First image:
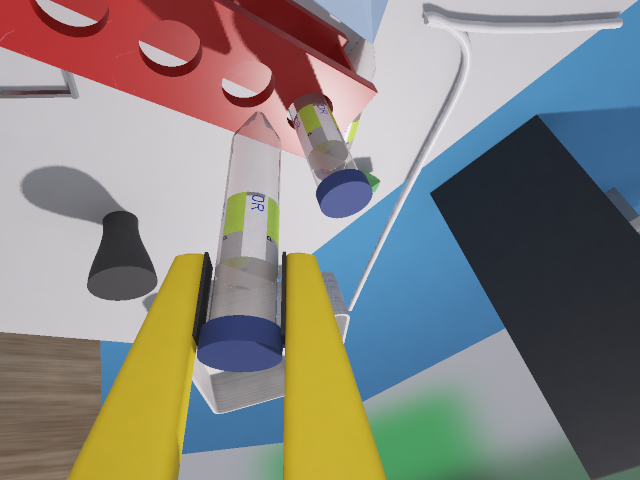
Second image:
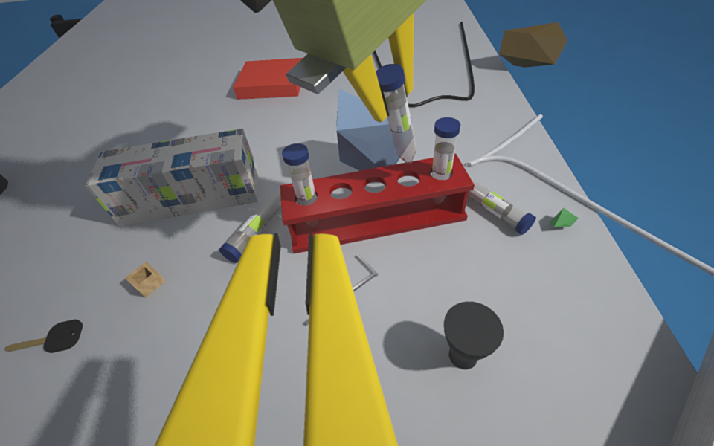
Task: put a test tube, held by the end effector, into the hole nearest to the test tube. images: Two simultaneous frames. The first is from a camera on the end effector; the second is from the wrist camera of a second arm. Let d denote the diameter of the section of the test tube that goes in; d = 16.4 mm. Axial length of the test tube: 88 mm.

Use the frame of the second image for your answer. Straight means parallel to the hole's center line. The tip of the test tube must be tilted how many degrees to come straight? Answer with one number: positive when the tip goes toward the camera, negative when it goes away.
+10.6°
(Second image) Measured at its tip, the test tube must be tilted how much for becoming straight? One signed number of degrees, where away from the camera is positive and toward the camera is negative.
-10.6°
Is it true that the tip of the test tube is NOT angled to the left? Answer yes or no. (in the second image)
yes
